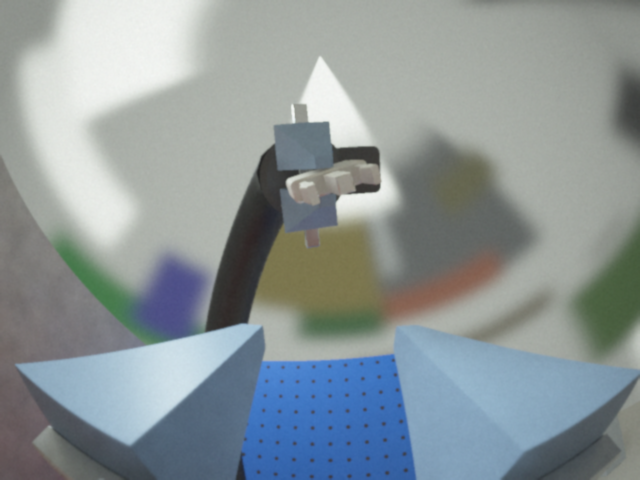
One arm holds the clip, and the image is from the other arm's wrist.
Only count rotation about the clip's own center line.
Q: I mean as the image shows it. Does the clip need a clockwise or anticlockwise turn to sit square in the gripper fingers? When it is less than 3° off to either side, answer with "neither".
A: clockwise
